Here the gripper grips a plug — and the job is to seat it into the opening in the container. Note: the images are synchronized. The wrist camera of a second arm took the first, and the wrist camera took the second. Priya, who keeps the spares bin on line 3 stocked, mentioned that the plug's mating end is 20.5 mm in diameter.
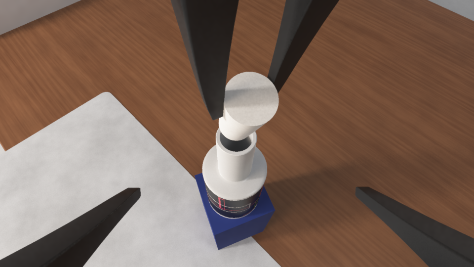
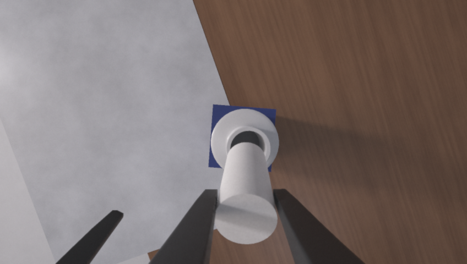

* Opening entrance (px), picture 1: (236, 136)
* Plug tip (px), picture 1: (236, 123)
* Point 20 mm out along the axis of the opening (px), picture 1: (237, 118)
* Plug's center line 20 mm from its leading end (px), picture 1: (241, 114)
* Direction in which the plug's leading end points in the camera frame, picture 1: [-0.14, 0.19, 0.97]
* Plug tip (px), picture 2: (246, 159)
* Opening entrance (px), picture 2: (248, 149)
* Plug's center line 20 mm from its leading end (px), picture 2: (245, 182)
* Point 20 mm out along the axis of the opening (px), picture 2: (250, 152)
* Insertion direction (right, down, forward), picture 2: [0.00, -0.03, 1.00]
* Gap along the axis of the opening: 21.1 mm
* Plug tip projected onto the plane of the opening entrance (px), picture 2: (244, 154)
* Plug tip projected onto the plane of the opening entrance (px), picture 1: (235, 142)

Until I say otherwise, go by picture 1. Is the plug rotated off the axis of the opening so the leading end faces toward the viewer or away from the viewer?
Away

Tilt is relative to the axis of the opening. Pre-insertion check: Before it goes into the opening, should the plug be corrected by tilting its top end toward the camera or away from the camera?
Its top end should be tilted 20° away from the camera.

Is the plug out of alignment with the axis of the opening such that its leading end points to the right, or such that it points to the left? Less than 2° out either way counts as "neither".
Left

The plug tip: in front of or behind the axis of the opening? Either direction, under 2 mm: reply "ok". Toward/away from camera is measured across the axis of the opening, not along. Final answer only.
In front

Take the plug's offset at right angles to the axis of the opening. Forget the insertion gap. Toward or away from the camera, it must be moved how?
Away from the camera
